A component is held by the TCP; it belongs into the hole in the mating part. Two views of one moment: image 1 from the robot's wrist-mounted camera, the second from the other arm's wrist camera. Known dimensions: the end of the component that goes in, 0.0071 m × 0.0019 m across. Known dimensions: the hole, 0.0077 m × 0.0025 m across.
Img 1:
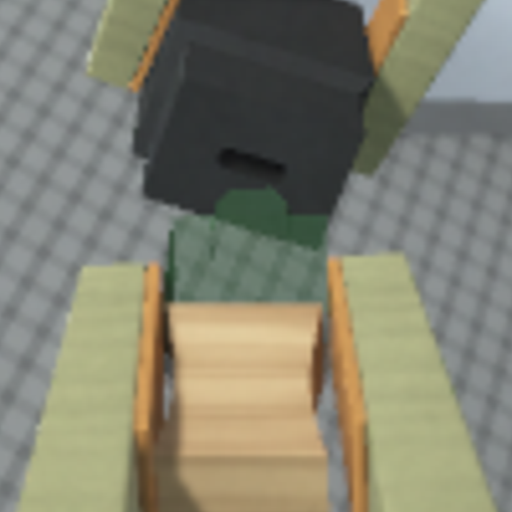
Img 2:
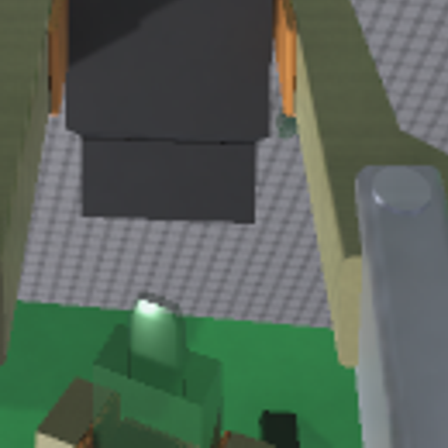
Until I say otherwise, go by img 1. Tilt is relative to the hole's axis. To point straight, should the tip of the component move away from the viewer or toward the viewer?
away
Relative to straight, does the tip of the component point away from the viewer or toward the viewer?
toward
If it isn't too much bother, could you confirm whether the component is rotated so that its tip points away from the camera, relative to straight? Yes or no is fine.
No
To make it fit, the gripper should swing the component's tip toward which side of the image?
Left
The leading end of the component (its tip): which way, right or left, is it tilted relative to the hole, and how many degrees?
Right, 2°
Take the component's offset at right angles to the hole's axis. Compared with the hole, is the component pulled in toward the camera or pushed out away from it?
Pulled in
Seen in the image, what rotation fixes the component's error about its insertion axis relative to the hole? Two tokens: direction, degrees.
clockwise 21
